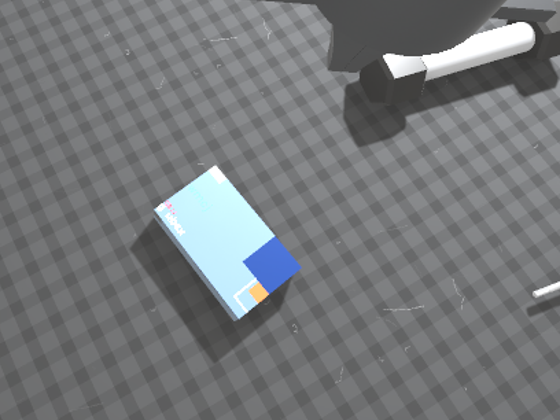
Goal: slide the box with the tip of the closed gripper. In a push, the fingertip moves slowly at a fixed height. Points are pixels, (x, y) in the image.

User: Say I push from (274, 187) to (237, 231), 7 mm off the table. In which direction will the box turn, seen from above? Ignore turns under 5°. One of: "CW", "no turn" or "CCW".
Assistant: no turn
